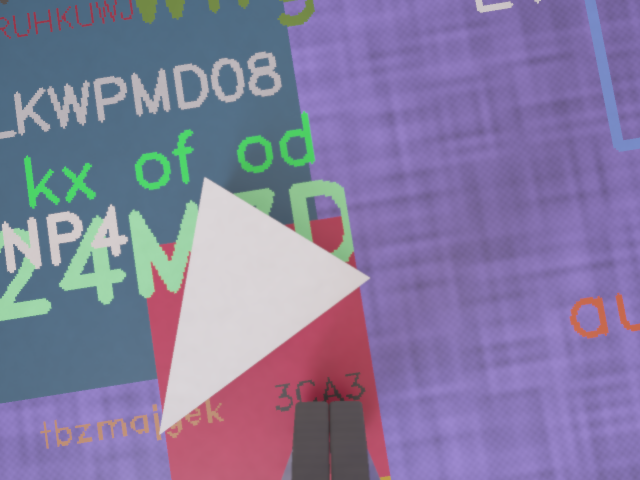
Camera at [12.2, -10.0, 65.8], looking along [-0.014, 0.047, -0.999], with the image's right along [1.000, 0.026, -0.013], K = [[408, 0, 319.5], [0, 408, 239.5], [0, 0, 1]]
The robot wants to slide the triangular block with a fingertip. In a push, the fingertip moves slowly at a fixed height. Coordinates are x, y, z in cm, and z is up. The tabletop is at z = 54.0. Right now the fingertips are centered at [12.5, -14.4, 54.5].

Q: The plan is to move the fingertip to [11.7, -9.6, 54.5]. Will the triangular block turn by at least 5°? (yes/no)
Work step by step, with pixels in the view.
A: The push goes from [329, 422] to [305, 245].
In the view, it goes mostly up.
The center of mass is at [251, 292].
The push's line passes right of the center of mass.
Pushing up, right of the center of mass, turns it counterclockwise.
Answer: yes
